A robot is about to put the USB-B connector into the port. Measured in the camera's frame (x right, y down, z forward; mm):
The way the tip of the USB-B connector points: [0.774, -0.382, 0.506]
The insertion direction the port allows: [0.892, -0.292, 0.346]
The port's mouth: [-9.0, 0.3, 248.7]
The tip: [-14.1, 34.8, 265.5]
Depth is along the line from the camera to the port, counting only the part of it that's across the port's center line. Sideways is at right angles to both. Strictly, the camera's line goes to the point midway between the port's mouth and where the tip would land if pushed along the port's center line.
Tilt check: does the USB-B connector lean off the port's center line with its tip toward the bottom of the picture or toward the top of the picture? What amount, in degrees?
up, 8 degrees

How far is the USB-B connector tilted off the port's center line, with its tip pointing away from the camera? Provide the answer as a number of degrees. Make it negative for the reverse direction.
10

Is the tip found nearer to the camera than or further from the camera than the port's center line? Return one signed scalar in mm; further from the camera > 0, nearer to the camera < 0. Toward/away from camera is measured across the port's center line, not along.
22.8

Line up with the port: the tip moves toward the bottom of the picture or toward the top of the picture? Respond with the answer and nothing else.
up
